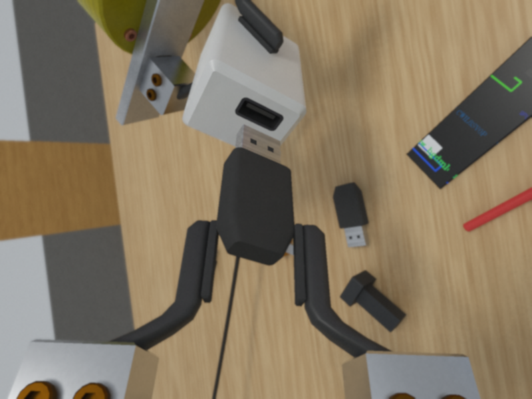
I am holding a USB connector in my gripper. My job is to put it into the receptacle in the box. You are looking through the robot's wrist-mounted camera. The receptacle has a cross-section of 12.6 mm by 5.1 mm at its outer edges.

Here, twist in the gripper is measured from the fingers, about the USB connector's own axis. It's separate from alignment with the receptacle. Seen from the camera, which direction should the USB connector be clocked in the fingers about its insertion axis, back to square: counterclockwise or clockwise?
counterclockwise
